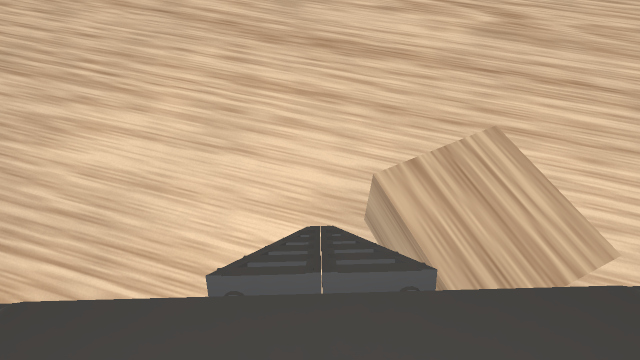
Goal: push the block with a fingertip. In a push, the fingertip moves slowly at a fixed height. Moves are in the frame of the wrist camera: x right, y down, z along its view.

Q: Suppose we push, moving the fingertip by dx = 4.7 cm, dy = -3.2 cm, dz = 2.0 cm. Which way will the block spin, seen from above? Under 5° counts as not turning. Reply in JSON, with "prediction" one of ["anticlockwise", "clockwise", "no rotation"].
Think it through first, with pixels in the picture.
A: The push goes from (320, 236) to (441, 146).
In the picture, it goes mostly right.
The center of mass is at (469, 234). Projected to the push's height, it's at (482, 218).
The push's line passes above the center of mass.
Pushing right, above the center of mass, turns it clockwise.
Answer: {"prediction": "clockwise"}
